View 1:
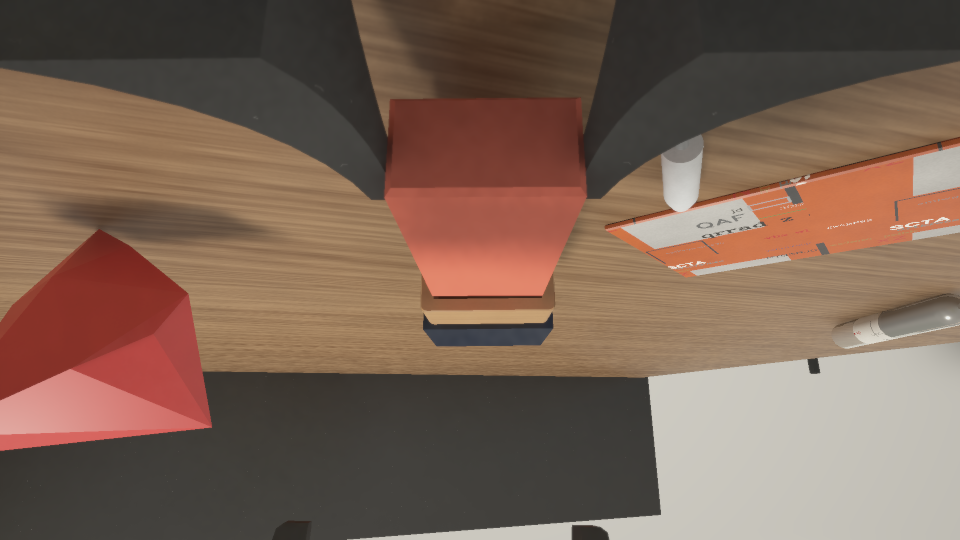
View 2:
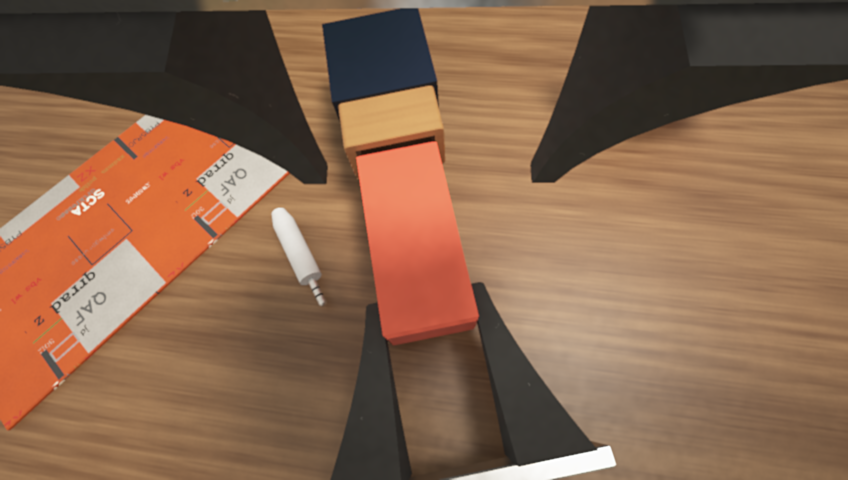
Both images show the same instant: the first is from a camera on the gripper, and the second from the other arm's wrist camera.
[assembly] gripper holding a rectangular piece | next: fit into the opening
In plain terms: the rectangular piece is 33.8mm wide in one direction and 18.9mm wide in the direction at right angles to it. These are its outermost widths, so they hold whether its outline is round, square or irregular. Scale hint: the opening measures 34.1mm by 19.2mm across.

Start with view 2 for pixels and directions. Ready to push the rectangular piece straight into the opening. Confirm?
Yes. It's lined up and straight, so slide it straight in.
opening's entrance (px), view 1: (487, 269)
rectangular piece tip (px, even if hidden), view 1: (487, 267)
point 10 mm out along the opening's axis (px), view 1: (487, 259)
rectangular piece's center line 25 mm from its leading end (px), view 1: (486, 241)
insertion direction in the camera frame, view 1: [0.02, 0.27, 0.96]
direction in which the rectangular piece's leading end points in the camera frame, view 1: [0.02, 0.27, 0.96]
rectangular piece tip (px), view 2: (398, 159)
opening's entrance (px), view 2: (398, 156)
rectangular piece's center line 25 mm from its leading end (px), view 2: (408, 209)
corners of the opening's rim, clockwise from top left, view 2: (355, 151), (434, 135), (436, 160), (364, 175)
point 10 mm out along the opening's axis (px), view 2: (401, 175)
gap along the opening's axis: 1.9 mm
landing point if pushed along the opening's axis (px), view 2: (398, 156)
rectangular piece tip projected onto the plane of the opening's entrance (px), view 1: (487, 268)
